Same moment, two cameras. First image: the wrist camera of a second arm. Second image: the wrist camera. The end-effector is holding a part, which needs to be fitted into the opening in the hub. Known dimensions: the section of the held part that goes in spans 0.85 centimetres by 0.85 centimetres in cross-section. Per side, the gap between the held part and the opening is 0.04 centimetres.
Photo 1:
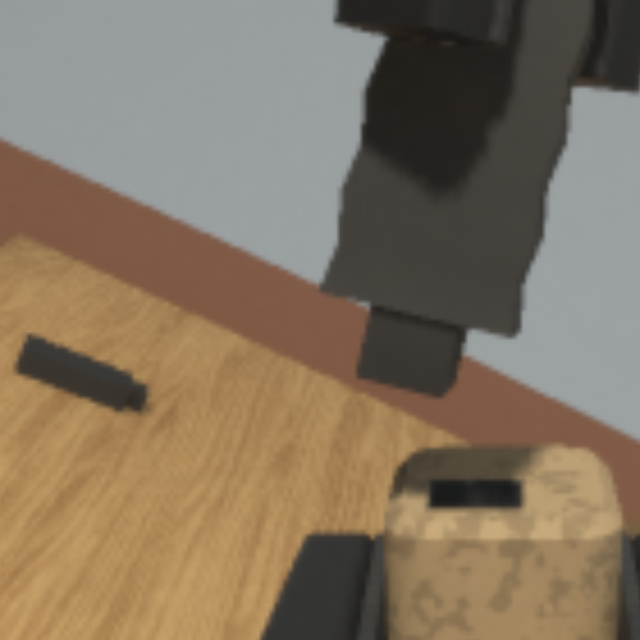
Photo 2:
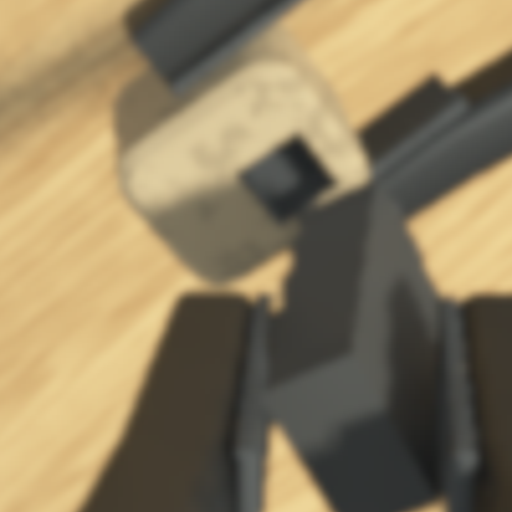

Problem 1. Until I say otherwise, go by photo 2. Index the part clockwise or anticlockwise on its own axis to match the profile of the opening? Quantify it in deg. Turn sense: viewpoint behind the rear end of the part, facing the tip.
Anticlockwise, 6°
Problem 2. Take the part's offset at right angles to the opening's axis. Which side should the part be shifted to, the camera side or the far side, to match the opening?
The camera side, 4 mm.
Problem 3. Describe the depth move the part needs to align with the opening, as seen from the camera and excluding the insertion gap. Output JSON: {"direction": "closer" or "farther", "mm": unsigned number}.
{"direction": "closer", "mm": 4}
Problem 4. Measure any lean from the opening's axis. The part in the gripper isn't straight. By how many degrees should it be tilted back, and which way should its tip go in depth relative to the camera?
11°, tip toward the camera
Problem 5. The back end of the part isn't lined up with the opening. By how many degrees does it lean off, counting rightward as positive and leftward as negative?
-11°
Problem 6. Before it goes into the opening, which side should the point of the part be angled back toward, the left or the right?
It should be angled back toward the left.
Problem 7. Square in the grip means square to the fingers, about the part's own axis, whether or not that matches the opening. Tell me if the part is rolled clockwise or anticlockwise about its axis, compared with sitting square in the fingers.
Anticlockwise
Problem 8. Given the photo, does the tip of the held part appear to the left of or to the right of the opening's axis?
Right
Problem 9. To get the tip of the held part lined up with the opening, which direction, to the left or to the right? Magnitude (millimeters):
Left, 8 mm
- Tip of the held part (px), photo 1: [405, 383]
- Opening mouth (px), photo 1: [475, 494]
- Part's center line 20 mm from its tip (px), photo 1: [453, 179]
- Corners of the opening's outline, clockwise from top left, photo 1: [432, 479], [520, 479], [521, 509], [427, 509]
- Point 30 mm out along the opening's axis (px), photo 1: [474, 202]
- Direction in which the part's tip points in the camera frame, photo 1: [-0.23, 0.94, 0.24]
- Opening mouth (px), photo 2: [288, 179]
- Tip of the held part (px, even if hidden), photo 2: [377, 238]
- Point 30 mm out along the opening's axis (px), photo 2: [326, 304]
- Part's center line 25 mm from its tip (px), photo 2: [365, 329]
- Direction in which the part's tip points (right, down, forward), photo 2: [0.06, -0.41, 0.91]
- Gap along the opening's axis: 13 mm
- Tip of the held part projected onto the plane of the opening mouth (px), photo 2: [357, 188]
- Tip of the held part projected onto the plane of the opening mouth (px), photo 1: [408, 514]
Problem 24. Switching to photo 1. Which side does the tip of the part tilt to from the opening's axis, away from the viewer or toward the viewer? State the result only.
Toward
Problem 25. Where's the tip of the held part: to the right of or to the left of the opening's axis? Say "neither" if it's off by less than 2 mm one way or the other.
Left
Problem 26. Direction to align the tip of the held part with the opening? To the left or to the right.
Right
